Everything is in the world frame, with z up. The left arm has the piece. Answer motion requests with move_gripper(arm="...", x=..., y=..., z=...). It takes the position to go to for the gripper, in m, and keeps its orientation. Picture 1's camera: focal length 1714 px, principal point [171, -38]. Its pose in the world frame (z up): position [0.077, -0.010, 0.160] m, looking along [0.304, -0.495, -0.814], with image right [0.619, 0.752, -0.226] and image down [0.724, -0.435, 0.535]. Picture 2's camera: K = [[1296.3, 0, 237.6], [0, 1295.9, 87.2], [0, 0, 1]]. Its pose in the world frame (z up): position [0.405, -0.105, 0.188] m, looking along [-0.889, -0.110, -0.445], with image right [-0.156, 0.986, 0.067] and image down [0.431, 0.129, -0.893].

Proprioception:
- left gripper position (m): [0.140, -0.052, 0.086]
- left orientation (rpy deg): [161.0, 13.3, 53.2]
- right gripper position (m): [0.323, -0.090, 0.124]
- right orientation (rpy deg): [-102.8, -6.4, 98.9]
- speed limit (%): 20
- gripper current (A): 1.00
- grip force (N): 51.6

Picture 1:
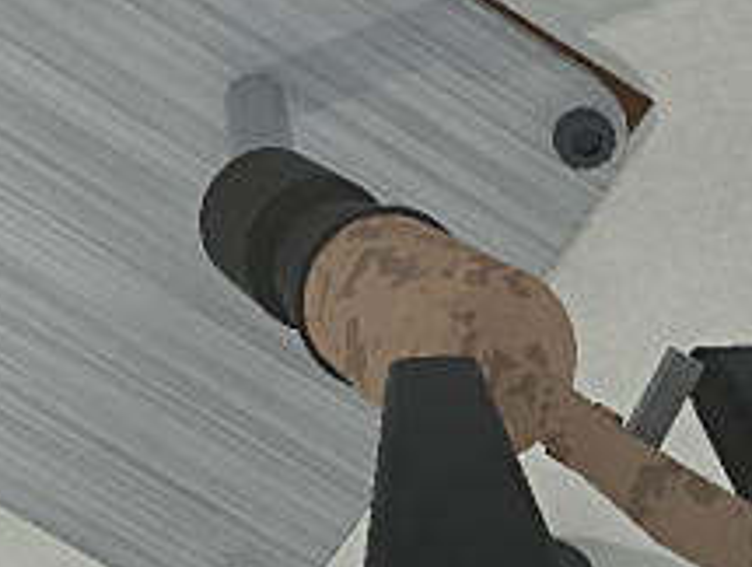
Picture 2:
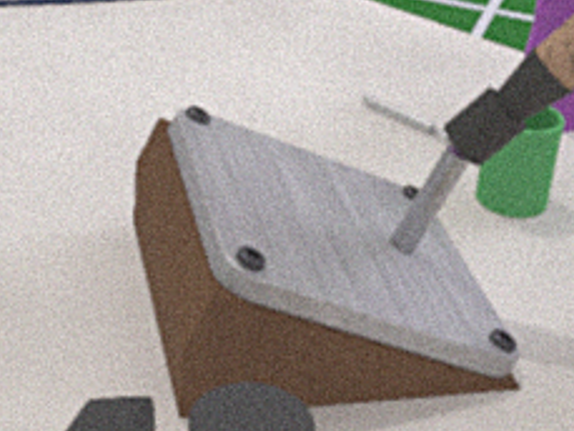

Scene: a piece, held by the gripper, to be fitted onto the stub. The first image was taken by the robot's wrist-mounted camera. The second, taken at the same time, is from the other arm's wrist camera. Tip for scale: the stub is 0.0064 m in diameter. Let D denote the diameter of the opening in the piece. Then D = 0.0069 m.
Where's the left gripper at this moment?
[0.140, -0.052, 0.086]
